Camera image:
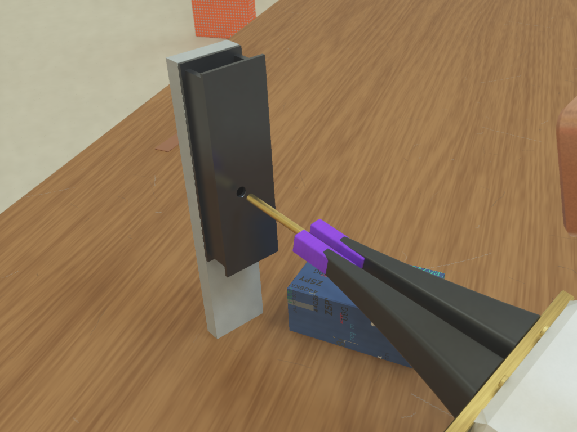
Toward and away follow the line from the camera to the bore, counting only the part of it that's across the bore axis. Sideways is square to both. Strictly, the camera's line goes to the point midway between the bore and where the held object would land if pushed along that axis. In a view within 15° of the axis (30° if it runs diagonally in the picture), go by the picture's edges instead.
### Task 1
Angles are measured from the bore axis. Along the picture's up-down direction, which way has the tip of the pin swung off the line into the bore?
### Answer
Upward

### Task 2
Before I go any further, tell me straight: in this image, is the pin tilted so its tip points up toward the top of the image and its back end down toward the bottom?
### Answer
Yes

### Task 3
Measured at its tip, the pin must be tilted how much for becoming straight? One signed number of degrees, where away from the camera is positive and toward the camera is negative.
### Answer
+13.8°
